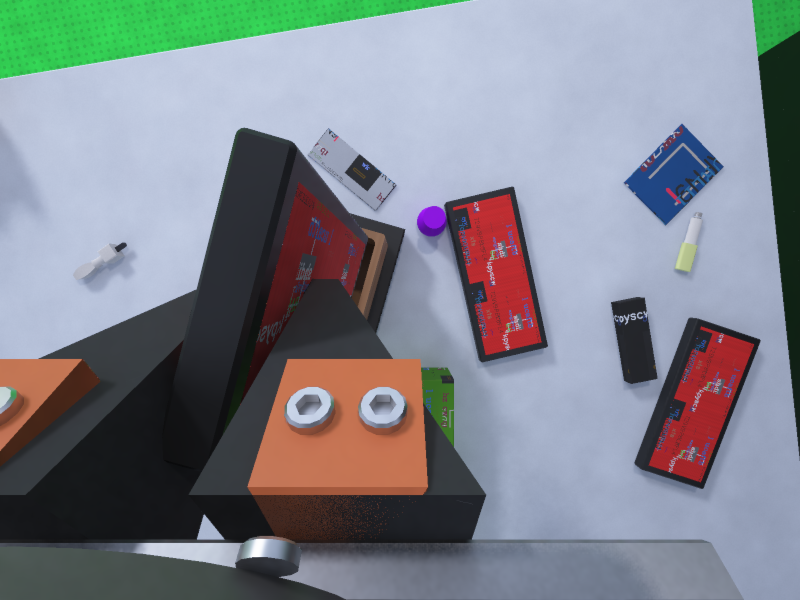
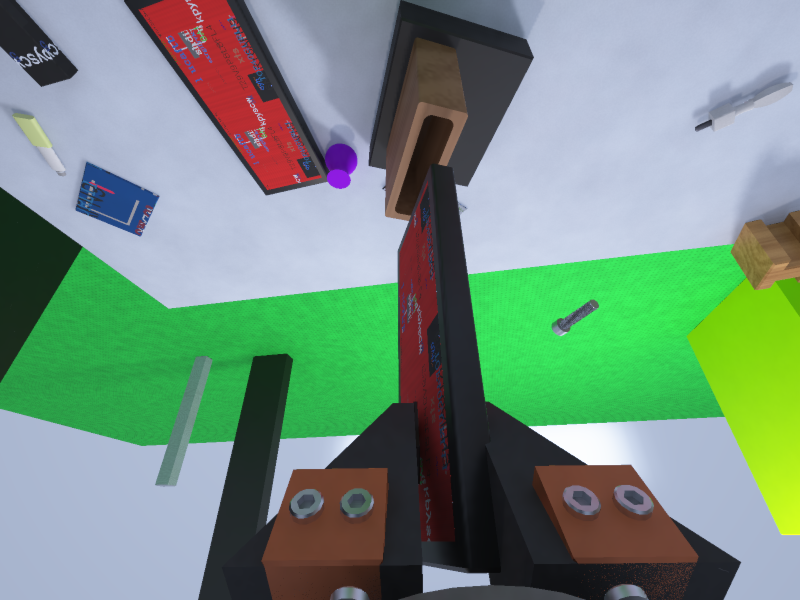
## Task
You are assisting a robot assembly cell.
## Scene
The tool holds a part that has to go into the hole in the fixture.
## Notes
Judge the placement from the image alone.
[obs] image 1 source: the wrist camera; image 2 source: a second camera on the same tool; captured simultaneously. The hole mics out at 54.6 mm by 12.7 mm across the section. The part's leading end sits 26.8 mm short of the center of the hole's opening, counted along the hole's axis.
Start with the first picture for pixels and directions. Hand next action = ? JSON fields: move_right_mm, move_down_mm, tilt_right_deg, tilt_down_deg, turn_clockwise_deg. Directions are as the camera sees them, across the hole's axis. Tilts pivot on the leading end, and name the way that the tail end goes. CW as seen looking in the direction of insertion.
{"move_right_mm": -0.4, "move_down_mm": 0.1, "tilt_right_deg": 0, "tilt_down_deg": 0, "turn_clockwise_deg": 0}
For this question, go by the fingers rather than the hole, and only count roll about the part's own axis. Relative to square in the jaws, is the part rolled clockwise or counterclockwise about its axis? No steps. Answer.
Clockwise
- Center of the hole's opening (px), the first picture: [351, 285]
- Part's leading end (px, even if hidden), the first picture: [345, 286]
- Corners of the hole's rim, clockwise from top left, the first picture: [353, 233], [376, 239], [349, 336], [327, 330]
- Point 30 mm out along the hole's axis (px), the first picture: [343, 286]
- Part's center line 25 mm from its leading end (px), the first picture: [336, 287]
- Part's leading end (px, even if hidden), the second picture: [422, 214]
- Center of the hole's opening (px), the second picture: [420, 172]
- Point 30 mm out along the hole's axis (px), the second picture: [423, 219]
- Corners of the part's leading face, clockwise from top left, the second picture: [432, 163], [451, 167], [413, 252], [399, 250]
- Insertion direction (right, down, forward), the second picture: [-0.01, -0.84, 0.54]
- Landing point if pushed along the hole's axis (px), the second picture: [419, 172]
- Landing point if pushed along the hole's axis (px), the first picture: [352, 285]
